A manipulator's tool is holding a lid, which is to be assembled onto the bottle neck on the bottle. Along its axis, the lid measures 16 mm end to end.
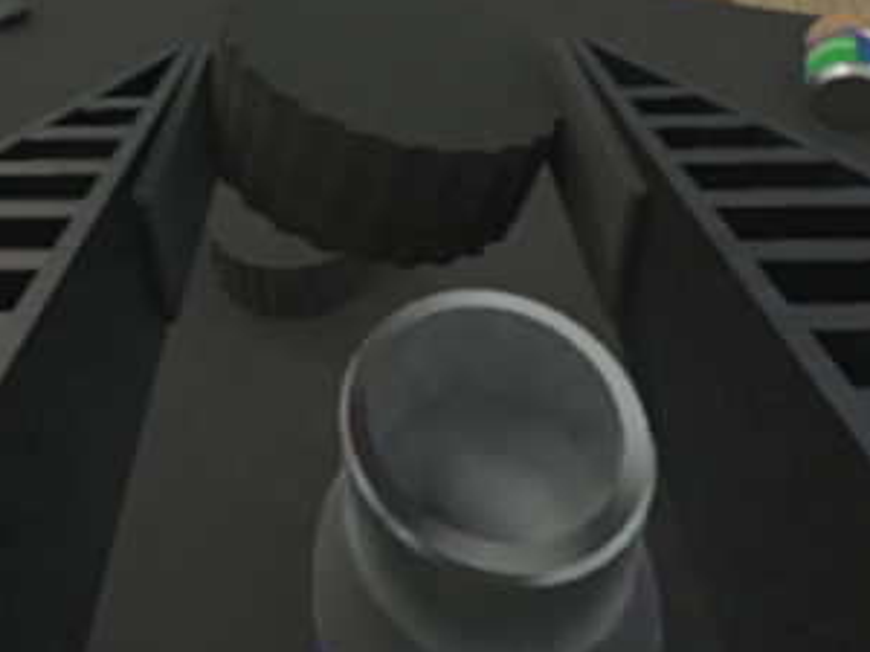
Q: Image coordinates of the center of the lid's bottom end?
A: (365, 140)
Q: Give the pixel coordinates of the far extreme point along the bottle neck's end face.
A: (483, 291)
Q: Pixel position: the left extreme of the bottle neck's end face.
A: (347, 394)
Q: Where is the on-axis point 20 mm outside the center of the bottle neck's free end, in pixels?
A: (501, 286)
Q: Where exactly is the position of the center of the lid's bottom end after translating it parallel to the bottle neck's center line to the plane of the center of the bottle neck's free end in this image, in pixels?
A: (370, 281)
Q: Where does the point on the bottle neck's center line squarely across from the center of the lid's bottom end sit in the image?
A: (504, 248)
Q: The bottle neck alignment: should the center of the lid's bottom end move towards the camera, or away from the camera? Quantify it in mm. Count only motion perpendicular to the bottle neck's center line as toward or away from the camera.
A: Towards, 18.5 mm
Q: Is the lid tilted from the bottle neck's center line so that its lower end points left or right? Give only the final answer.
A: Left
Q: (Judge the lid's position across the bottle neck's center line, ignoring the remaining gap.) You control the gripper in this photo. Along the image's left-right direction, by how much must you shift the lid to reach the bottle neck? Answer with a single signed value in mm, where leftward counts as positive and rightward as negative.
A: -16.5 mm
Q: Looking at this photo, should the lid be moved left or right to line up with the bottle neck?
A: It should be moved right.
